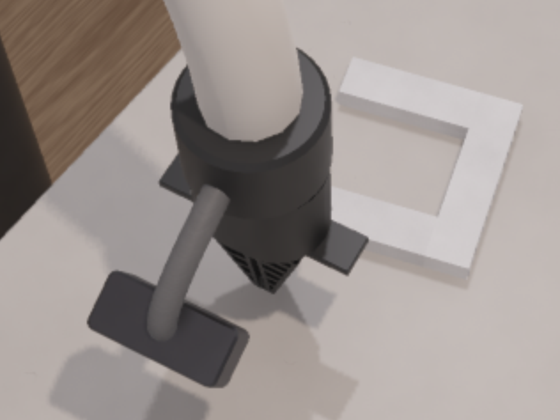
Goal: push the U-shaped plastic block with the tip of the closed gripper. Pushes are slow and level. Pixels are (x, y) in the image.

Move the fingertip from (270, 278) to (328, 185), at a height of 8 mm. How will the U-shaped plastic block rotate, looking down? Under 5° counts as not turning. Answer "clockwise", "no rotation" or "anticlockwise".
clockwise
